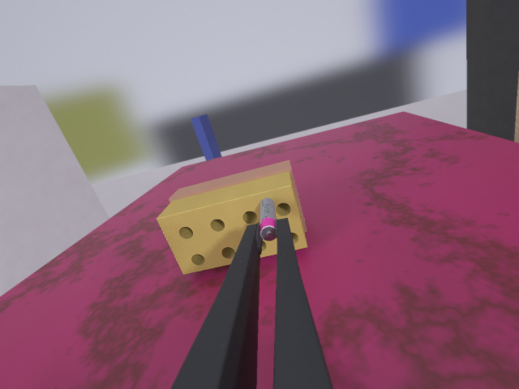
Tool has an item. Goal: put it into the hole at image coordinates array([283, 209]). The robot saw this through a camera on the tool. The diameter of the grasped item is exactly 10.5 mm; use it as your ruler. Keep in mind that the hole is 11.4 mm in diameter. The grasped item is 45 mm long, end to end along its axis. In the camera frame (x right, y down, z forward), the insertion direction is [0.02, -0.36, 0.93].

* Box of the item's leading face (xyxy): [260, 197, 274, 209]
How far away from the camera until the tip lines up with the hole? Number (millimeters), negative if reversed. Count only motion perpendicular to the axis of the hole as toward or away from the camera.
5.8
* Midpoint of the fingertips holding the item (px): (269, 227)
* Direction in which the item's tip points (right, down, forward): [-0.03, -0.34, 0.94]
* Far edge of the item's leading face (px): (267, 210)
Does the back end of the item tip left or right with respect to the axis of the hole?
Right
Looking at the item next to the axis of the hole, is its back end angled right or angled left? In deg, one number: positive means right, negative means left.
3
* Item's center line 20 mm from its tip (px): (268, 215)
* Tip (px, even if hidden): (267, 203)
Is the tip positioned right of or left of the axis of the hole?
Left
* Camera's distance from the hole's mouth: 19.7 cm
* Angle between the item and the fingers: 3°
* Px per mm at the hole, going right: 1.3
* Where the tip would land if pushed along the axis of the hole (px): (267, 202)
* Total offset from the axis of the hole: 13.5 mm
